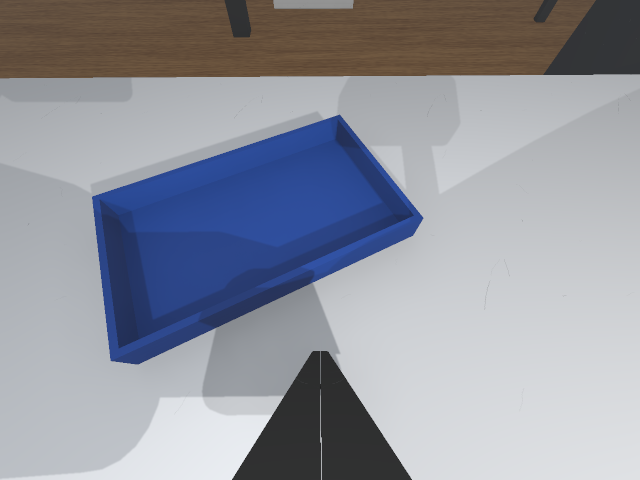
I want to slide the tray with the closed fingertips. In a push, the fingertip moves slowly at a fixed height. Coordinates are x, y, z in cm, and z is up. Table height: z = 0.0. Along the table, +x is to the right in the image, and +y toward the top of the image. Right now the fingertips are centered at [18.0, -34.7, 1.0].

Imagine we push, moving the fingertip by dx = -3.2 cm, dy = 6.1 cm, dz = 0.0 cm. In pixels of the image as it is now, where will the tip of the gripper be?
[266, 245]

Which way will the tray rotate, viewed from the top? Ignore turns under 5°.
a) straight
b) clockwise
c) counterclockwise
a

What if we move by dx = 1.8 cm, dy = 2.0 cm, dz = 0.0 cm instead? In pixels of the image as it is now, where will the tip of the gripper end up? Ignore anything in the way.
[353, 313]

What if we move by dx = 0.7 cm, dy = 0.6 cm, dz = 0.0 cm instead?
[334, 340]
